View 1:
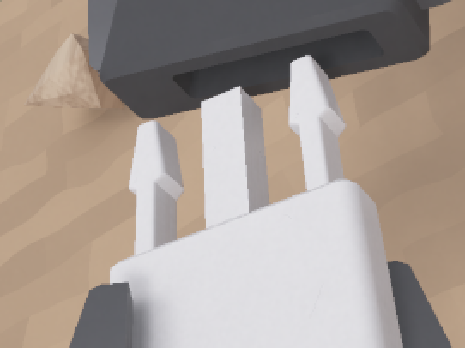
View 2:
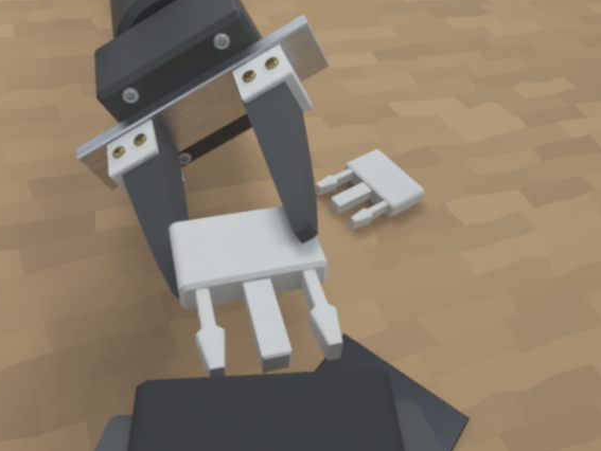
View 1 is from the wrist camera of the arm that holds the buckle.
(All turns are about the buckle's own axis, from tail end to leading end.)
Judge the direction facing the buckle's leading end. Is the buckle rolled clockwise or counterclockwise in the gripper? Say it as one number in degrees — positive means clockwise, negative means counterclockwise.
28
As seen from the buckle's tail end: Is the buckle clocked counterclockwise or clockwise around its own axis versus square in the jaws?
Counterclockwise
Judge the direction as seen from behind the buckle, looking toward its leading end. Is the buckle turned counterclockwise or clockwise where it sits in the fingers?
Counterclockwise
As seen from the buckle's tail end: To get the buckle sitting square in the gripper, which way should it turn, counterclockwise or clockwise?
Clockwise
